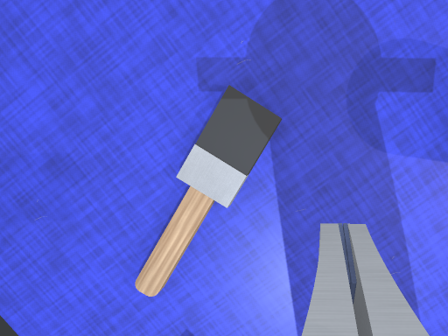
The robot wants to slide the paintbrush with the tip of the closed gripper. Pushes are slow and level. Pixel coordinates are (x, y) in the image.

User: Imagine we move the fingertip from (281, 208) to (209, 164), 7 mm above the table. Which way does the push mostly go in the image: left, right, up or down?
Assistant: left

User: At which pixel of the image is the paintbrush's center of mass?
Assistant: (207, 186)

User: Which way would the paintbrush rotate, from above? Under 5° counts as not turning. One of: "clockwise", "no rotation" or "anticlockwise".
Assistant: anticlockwise
